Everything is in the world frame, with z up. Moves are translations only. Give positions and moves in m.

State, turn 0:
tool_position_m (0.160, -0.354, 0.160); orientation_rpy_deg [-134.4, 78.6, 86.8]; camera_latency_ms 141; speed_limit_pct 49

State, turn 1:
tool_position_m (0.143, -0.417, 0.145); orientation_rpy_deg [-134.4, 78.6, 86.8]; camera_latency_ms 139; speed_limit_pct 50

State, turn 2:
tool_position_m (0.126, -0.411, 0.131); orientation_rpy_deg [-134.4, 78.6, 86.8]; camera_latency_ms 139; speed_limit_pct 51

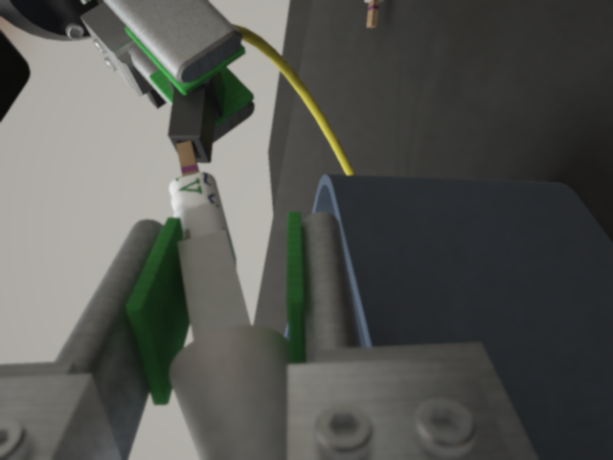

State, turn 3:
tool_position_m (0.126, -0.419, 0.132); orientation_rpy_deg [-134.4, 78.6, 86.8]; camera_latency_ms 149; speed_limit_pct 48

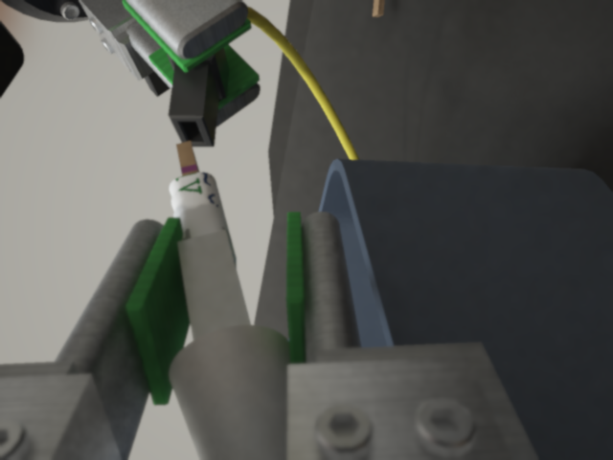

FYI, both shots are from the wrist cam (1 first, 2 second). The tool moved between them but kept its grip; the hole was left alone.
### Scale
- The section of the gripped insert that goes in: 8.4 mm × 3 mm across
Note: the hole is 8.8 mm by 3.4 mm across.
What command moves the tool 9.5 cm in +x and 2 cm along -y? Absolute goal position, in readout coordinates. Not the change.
(0.221, -0.439, 0.132)

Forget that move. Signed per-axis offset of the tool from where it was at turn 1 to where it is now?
(-0.017, -0.002, -0.013)
